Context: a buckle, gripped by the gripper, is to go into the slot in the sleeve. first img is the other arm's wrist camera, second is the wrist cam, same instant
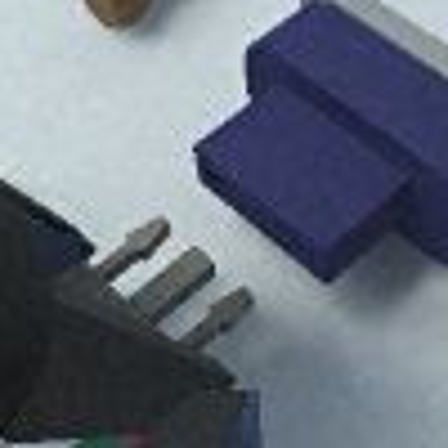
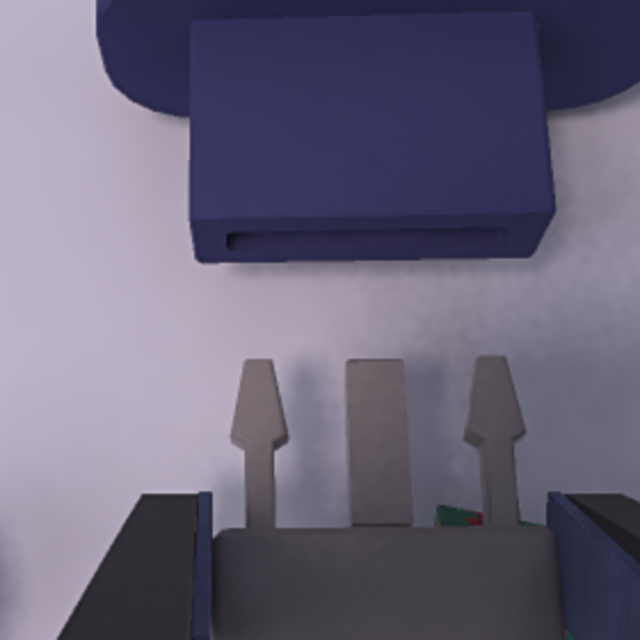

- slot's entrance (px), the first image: (258, 215)
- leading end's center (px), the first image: (206, 259)
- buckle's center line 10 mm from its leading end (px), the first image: (171, 287)
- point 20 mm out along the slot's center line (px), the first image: (189, 272)
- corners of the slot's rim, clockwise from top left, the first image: (205, 166), (312, 252), (313, 266), (208, 181)
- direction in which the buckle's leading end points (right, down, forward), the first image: [0.69, -0.60, 0.41]
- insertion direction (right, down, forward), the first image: [0.69, -0.60, 0.40]
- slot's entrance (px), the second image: (367, 239)
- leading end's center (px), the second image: (373, 364)
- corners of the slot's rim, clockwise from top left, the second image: (225, 232), (514, 227), (505, 246), (227, 251)
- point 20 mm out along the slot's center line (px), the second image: (374, 403)
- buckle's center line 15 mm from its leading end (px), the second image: (379, 494)
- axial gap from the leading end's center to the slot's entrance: 15.4 mm
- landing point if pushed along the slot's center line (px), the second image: (367, 240)
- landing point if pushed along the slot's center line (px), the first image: (258, 215)

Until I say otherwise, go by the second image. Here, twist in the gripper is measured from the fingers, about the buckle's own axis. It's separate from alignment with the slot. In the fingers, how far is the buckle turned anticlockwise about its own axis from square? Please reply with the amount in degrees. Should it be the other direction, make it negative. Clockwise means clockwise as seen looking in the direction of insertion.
2.6

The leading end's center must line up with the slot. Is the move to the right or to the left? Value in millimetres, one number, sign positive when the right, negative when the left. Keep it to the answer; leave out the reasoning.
0.0

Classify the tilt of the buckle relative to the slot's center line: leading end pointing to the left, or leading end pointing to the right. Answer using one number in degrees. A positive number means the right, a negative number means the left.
-0.1
